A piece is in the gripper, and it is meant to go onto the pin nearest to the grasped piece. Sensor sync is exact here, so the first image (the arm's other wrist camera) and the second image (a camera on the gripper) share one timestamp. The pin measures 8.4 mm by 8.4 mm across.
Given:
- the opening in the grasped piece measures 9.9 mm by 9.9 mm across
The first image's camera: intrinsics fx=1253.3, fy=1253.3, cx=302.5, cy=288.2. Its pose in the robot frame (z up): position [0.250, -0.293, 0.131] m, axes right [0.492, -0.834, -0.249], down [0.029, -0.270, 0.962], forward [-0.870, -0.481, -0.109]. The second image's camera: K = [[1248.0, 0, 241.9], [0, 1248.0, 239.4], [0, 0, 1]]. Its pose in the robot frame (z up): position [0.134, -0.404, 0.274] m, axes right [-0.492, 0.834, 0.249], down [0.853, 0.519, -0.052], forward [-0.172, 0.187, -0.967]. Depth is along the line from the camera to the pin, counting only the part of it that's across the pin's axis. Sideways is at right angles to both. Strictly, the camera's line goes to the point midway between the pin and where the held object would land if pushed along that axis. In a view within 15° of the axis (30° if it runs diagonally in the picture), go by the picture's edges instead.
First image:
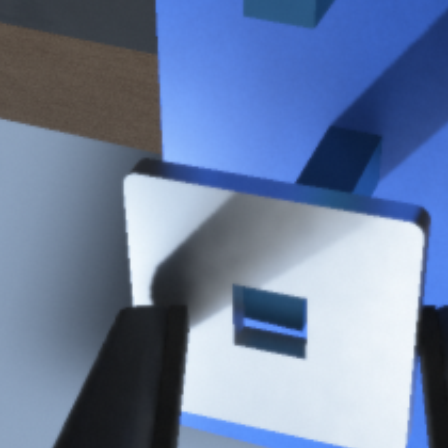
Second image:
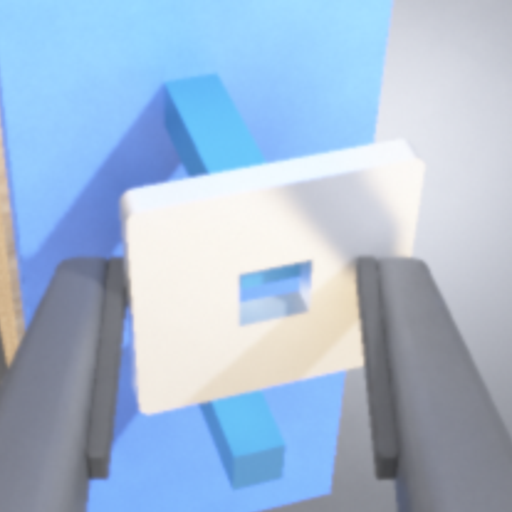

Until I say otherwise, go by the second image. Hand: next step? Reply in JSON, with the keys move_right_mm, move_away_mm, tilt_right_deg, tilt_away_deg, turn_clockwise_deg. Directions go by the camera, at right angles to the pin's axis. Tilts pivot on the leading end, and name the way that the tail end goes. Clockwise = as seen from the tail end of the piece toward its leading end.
{"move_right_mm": 1.5, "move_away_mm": -0.2, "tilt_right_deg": 2, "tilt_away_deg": -1, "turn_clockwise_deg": 2}
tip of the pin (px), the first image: (272, 300)
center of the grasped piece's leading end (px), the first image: (279, 303)
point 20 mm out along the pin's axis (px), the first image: (216, 400)
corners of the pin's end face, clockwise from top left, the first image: (242, 268), (304, 282), (302, 331), (242, 317)
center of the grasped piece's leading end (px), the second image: (265, 271)
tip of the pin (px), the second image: (272, 260)
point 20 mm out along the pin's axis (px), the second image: (327, 368)
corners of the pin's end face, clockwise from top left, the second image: (243, 242), (303, 230), (300, 277), (241, 289)
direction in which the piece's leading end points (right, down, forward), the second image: [-0.29, -0.66, 0.69]
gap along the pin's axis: 1 mm
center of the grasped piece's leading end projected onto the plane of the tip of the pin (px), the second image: (262, 266)
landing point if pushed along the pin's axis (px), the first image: (282, 298)
